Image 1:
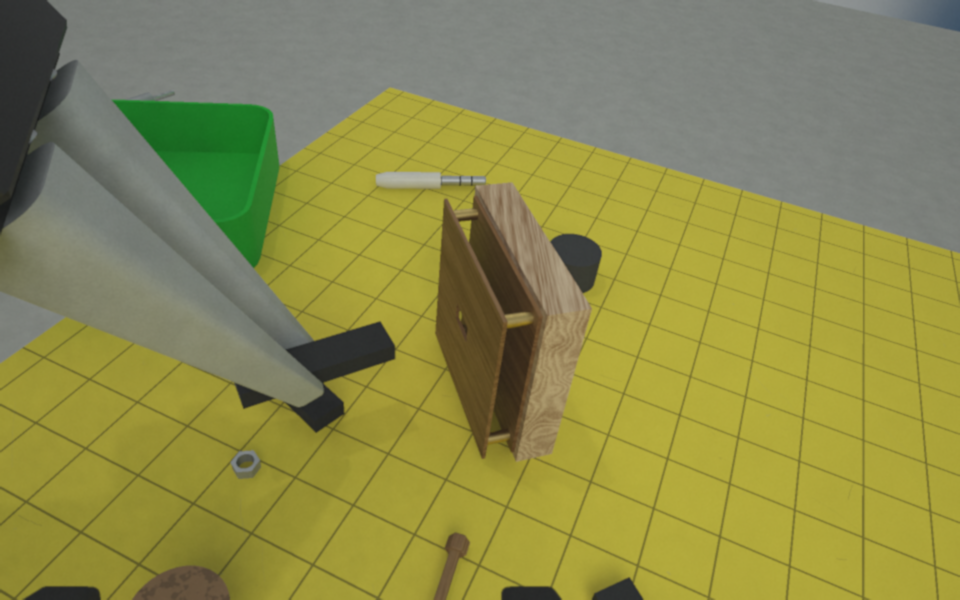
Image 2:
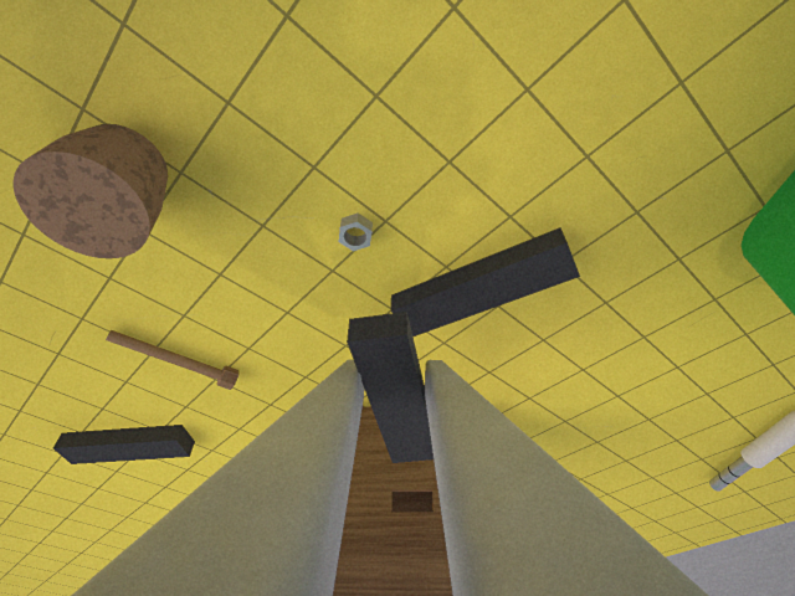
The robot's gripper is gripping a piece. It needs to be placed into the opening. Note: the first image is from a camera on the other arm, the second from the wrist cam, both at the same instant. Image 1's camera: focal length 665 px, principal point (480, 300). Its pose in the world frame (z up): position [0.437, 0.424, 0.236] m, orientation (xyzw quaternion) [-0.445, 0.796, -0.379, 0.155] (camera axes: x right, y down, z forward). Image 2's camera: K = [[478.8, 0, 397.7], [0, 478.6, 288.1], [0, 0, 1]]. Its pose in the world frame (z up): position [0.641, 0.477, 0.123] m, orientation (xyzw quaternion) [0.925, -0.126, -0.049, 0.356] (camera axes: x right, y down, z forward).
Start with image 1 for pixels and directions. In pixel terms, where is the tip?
(387, 339)

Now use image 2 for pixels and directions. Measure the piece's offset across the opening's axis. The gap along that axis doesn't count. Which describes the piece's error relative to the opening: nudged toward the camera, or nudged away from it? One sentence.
It's nudged away from the camera.

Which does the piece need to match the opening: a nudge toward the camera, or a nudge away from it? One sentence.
It needs a nudge toward the camera.

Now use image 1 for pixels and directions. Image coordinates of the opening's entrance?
(461, 323)

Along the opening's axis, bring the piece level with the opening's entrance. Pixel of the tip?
(460, 328)

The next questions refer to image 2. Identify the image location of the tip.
(415, 449)

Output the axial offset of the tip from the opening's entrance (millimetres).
31.2 mm

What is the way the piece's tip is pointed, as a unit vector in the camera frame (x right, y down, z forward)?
[0.18, 0.74, 0.65]

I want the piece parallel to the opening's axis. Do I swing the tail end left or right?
right

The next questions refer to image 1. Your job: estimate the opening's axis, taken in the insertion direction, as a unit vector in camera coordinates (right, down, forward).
[0.95, -0.14, 0.28]

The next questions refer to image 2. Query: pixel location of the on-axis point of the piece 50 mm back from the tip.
(385, 353)

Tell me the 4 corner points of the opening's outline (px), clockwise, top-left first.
(391, 489), (432, 489), (433, 512), (391, 511)

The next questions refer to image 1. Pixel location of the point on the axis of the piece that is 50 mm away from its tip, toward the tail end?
(264, 378)

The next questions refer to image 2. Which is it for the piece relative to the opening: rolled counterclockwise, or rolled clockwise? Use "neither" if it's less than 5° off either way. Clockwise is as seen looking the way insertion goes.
neither

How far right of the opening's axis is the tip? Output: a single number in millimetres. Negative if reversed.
-0.3

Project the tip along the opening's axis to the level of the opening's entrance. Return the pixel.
(412, 492)

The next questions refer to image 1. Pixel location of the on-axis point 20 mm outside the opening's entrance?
(414, 330)

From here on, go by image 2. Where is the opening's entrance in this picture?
(412, 500)

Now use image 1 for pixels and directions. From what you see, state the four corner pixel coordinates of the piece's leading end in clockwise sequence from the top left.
(380, 320), (395, 345), (395, 359), (380, 334)
